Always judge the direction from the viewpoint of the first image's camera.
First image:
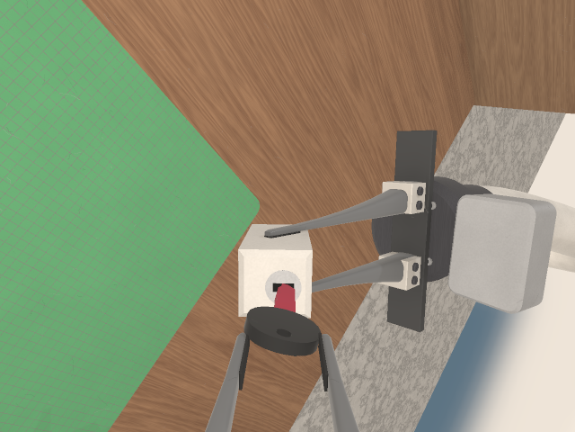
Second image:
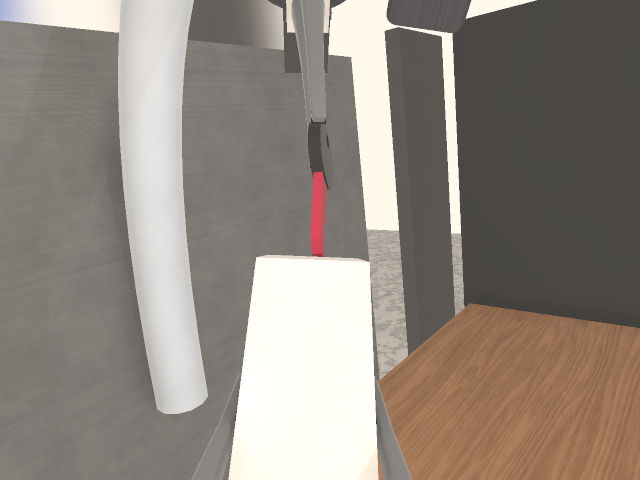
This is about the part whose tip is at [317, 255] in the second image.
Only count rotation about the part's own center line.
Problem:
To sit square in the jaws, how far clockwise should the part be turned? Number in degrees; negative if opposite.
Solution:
-14
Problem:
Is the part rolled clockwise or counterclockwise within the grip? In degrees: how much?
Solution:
14 degrees clockwise
